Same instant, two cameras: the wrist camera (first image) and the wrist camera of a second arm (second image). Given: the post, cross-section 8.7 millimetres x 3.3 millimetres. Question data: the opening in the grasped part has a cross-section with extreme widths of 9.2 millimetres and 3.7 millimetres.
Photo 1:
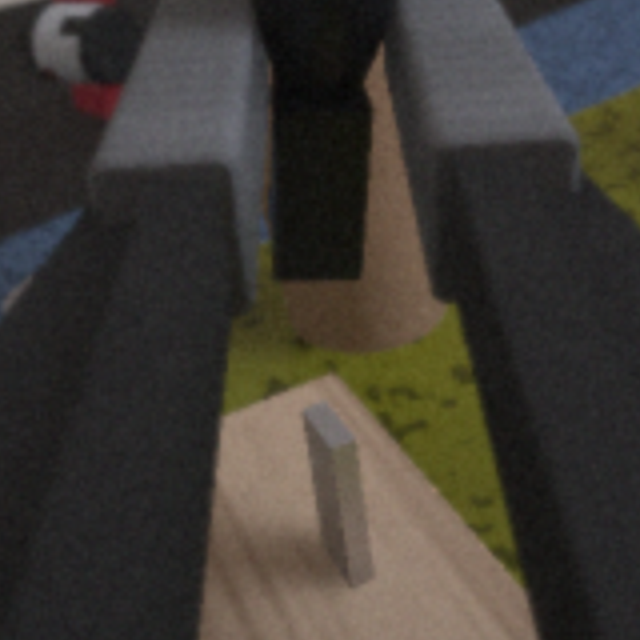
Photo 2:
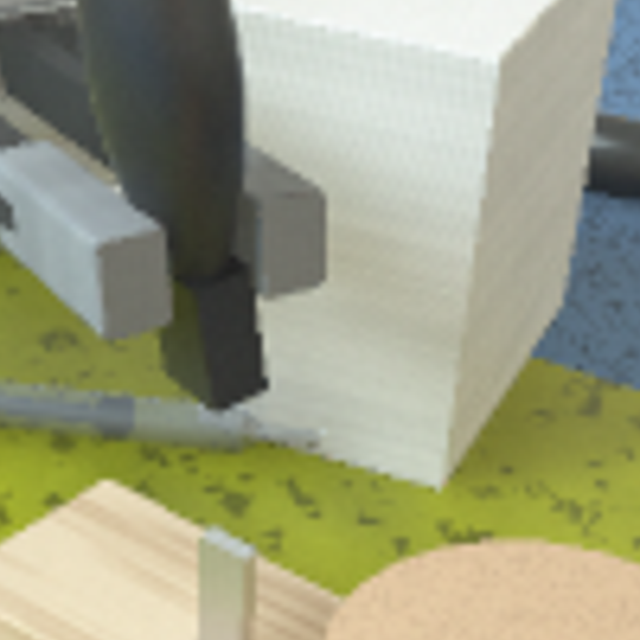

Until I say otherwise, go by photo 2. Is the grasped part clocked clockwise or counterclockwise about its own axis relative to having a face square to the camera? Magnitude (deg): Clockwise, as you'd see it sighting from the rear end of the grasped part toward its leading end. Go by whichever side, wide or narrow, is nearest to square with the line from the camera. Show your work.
Across its leading end, its midline runs from (188, 395) to (244, 370)
Square to the camera, that would run from (184, 388) to (248, 377)
So it's rolled about 25° counterclockwise
Answer: counterclockwise, 25 degrees
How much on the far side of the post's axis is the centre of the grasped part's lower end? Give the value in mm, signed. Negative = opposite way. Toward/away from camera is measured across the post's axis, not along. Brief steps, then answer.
Photo 2: leading end at (216, 382), post at (228, 542)
Photo 1: leading end at (312, 245), post at (328, 423)
Let g be the gap along the axis, d the offset away from photo 2's camera, and s the offset to the right in photo 2
s ≈ -2.7 mm
In photo 2 it looks 22.6 mm out along the axis: 0.81 g + 0.59 d = 22.6
In photo 1 it looks 18.6 mm out along the axis: 0.78 g - 0.53 d + 0.33 s = 18.6
Solving: g = 26.4 mm, d = 2.1 mm
Answer: 2.1
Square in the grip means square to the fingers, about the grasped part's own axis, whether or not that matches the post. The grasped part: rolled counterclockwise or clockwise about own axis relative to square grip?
counterclockwise
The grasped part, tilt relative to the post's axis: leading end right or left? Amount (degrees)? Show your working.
Leading end at (216, 382)
50 mm back along its center line: (158, 36)
If it were straight, that would be at (228, 32)
The difference has a component of 69.7 px left
At about 8.07 px/mm, that's 69.7 / 8.07 = 8.6 mm
Its rear end leans asin(8.6 / 50) = 10° that way, so its leading end points right
Answer: right, 10 degrees
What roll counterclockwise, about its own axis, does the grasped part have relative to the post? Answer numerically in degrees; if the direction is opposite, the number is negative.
-20
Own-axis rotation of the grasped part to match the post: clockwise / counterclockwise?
counterclockwise
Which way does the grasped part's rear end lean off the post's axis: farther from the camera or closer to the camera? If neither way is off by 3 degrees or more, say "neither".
neither
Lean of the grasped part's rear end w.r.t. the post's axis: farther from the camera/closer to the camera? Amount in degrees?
closer, 1 degree
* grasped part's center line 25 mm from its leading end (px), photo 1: (321, 30)
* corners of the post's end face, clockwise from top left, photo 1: (301, 409), (325, 400), (356, 439), (331, 449)
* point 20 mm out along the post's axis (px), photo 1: (307, 281)
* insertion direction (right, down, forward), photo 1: [0.12, 0.94, 0.32]
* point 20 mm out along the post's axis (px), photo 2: (233, 430)
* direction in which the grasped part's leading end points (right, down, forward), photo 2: [0.13, 0.74, 0.66]
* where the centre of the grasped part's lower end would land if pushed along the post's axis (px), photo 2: (211, 533)
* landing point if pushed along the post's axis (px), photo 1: (340, 440)
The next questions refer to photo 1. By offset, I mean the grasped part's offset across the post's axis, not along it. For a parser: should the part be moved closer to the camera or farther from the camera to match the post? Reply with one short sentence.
It should be moved farther from the camera.
